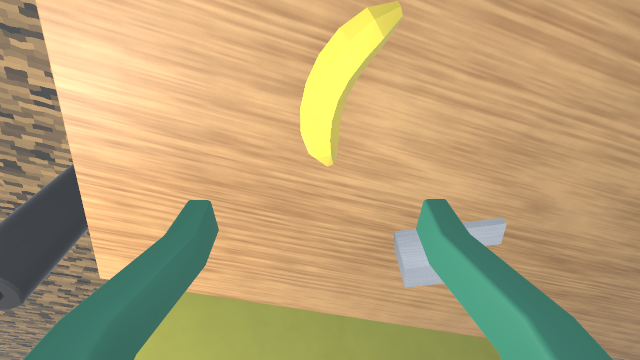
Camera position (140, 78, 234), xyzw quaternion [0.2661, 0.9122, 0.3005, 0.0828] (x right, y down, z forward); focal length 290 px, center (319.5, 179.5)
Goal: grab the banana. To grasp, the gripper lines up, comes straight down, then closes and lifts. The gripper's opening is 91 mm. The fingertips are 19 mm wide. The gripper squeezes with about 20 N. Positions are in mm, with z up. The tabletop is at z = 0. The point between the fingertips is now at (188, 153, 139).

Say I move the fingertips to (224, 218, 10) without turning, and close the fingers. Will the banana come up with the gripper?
No.
